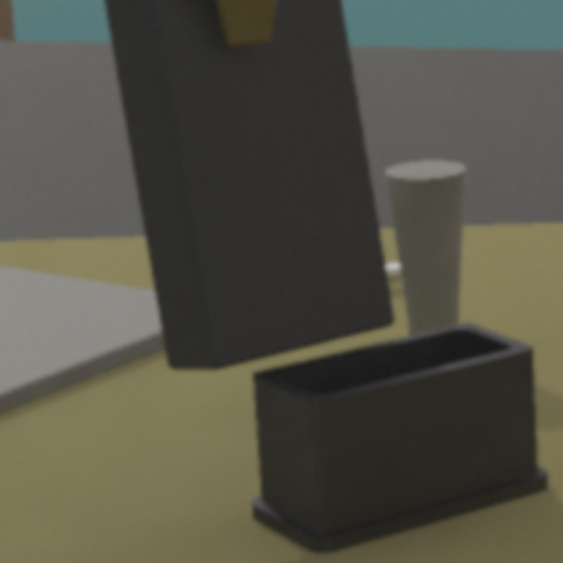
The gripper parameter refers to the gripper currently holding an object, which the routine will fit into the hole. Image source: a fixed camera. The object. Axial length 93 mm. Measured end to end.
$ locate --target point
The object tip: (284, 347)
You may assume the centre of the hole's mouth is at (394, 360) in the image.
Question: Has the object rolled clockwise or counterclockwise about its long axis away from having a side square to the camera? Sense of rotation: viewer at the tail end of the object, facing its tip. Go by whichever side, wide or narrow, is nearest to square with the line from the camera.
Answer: Counterclockwise

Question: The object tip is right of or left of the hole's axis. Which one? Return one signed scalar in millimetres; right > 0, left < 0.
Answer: -22.2

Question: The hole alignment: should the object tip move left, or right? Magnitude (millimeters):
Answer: 22.2 mm right

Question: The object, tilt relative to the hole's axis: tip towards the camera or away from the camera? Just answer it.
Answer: Towards

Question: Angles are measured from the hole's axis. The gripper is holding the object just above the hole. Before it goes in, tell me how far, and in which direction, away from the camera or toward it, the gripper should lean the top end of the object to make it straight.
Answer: 10 degrees, toward the camera

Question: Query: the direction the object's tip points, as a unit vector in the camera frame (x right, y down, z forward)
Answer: [0.16, 0.98, 0.08]

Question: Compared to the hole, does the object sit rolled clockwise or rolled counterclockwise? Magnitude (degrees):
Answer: 6° counterclockwise

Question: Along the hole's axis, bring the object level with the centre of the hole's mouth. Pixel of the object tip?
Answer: (284, 357)

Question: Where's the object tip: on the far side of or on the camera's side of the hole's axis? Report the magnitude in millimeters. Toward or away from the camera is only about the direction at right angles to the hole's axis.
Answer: 7.0 mm to the far side

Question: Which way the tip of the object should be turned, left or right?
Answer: It should be turned to the left.

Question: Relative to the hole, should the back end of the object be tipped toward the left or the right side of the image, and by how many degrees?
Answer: Toward the right side, 6 degrees

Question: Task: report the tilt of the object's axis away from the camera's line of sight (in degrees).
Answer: 83
